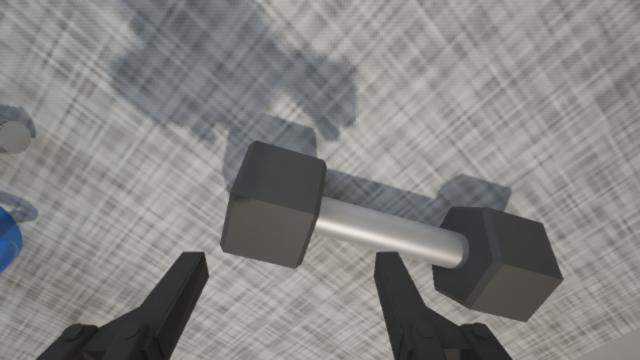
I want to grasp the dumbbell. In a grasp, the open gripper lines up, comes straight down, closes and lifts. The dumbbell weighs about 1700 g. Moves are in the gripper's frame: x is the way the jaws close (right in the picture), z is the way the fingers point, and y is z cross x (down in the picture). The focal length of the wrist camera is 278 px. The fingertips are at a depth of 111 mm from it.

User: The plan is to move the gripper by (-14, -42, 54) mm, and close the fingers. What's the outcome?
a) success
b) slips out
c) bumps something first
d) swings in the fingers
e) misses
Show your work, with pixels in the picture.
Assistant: Open fingertips: (205, 127) and (336, 128)
Their height above the table: 36 mm
Way in: clear.
Between the pads: nothing. They close 6 mm to the side of it.
Answer: e

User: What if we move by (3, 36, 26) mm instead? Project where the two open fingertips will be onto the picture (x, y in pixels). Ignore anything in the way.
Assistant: (241, 283) and (365, 283)

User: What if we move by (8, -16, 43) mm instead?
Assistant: (247, 182) and (376, 182)

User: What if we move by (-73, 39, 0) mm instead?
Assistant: (59, 331) and (208, 331)

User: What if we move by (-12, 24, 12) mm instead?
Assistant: (199, 286) and (340, 286)
